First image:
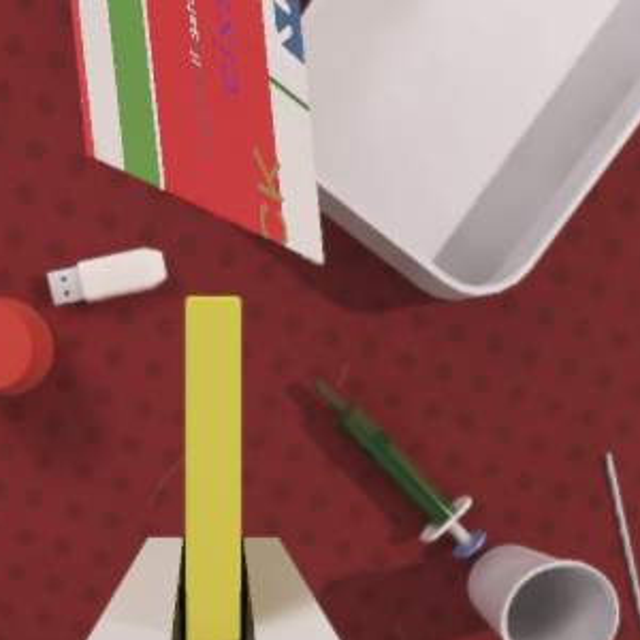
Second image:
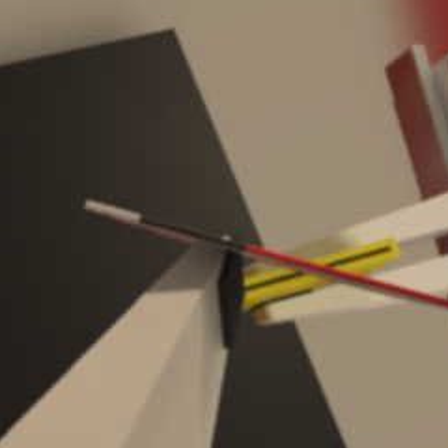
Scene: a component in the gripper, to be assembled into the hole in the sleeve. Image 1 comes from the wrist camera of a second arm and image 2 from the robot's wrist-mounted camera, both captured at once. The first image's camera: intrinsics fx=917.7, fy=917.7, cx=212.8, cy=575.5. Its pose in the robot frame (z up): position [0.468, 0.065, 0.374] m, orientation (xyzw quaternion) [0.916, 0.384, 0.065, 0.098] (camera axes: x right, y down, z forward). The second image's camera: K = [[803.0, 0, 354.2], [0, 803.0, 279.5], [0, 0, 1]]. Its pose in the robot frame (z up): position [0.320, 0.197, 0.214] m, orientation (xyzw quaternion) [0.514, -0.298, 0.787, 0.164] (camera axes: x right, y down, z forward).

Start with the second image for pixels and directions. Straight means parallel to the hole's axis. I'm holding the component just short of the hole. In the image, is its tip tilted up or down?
Up
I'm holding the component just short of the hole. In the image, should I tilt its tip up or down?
Down
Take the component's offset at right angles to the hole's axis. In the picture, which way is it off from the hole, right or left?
left
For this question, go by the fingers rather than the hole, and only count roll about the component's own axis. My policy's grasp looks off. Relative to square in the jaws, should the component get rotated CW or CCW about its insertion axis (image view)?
CCW
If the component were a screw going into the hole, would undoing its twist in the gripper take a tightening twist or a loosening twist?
It would take a loosening twist of 16.1 degrees.
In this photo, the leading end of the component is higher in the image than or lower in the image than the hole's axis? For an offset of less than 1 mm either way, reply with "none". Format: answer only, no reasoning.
higher
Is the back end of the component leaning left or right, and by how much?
Left, 2.2°
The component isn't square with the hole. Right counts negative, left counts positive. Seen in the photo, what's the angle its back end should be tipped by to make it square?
-2.2°
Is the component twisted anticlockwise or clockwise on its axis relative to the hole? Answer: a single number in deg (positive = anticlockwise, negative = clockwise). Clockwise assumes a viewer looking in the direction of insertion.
-31.1
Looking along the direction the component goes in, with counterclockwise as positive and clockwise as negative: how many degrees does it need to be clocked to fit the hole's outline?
31.1°
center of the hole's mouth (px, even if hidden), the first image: [213, 339]
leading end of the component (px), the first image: [229, 222]
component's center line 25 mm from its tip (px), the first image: [208, 14]
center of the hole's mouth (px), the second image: [287, 277]
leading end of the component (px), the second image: [280, 265]
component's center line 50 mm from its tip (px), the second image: [289, 264]
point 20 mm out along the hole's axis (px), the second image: [295, 267]
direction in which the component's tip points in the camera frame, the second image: [-0.12, -0.02, 0.99]
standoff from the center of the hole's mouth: 14.4 mm
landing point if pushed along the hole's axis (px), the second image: [276, 272]
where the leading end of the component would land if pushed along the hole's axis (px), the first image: [229, 342]
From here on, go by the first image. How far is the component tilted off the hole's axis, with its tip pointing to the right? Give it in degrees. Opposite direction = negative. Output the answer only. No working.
5.8
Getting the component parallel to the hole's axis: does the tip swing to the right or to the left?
left
